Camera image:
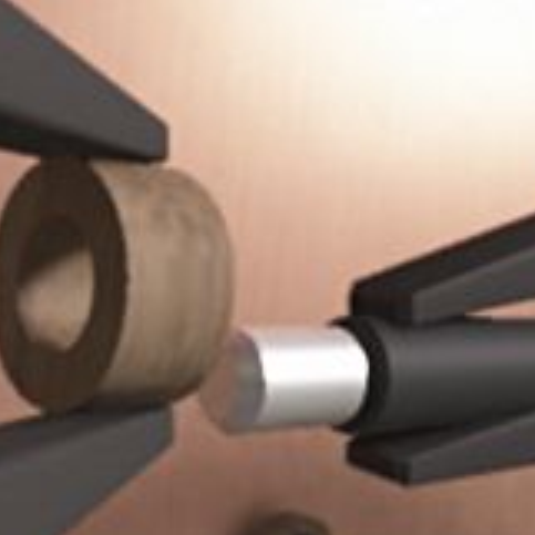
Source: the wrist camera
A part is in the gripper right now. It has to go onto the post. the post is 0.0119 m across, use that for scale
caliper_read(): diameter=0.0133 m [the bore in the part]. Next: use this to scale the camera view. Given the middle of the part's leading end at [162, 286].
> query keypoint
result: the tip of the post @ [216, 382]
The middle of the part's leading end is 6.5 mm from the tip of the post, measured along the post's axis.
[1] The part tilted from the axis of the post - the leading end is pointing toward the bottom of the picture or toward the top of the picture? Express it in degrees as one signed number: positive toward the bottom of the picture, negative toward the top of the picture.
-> 0
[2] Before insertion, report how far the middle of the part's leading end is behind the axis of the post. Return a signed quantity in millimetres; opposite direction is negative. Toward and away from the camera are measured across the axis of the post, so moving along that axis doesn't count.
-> 0.1
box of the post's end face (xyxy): [194, 345, 239, 418]
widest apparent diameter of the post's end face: 73 px
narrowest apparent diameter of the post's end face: 46 px
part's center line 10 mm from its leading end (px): [68, 283]
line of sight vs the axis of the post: 54 degrees
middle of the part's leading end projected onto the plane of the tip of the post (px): [216, 288]
